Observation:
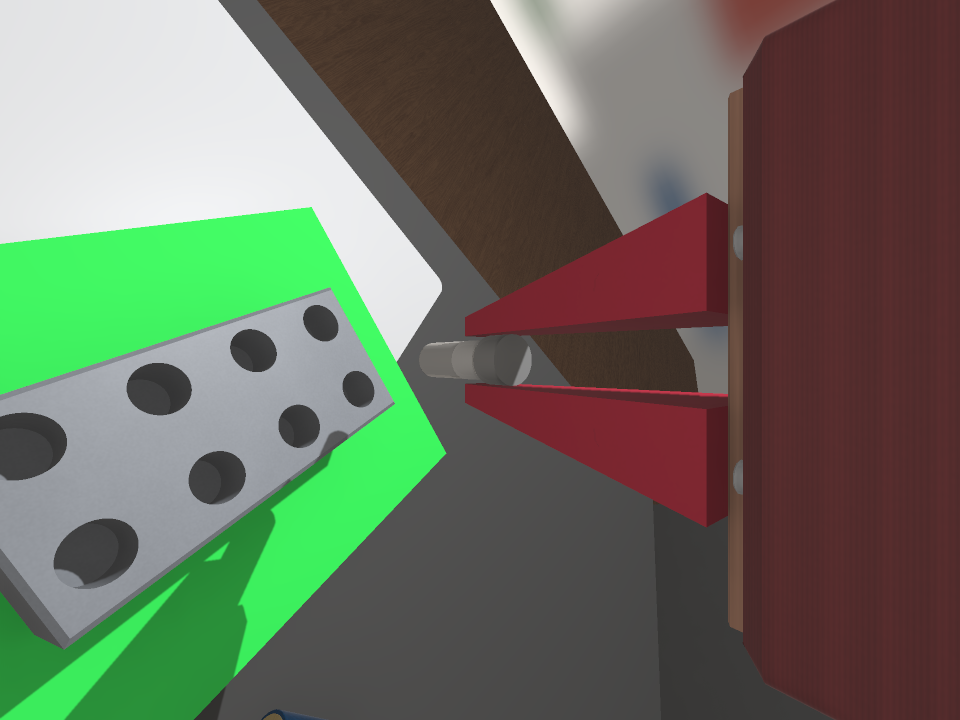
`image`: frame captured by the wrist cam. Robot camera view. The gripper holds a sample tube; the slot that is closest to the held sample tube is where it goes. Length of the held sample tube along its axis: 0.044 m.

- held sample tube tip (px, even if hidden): [432, 360]
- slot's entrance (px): [358, 388]
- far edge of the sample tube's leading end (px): [444, 356]
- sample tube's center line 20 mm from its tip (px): [464, 360]
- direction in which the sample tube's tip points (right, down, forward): [-0.63, 0.00, 0.78]
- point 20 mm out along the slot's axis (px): [388, 376]
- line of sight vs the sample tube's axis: 32.5°
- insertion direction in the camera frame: [-0.76, 0.29, 0.58]
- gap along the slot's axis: 43.5 mm
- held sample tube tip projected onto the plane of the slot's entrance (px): [362, 388]
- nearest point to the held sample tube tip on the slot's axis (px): [429, 359]
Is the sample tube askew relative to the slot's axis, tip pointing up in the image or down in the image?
up
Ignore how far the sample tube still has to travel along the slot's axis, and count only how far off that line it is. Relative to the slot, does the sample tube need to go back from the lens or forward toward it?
Forward toward the lens, 1.6 mm.
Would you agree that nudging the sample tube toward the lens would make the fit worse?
No
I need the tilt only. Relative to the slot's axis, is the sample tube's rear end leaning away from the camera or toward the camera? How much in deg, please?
toward, 18.4°
